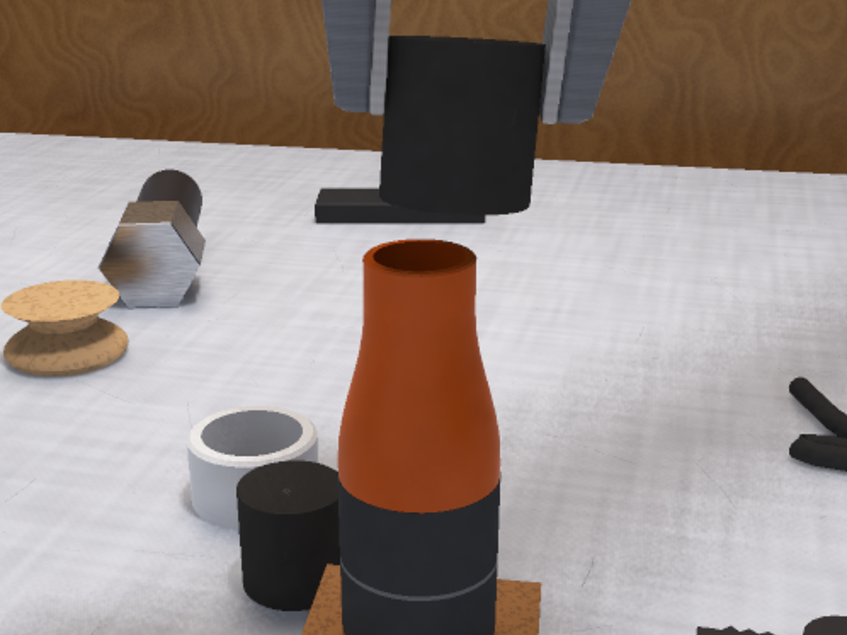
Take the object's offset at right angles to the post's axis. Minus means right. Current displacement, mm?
-5.6 mm
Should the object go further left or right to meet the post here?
left
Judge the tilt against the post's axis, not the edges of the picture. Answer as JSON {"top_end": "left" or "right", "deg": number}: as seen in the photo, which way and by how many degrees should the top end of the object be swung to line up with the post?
{"top_end": "left", "deg": 4}
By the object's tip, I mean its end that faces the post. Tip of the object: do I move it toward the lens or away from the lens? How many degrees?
Away from the lens, 7°
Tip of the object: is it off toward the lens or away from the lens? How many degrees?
Toward the lens, 7°
